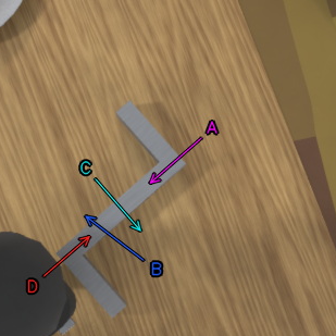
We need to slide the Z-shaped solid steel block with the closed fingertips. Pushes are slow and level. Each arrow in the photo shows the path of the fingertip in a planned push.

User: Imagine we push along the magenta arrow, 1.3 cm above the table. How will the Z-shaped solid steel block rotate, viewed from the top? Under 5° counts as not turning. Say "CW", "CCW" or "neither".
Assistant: neither
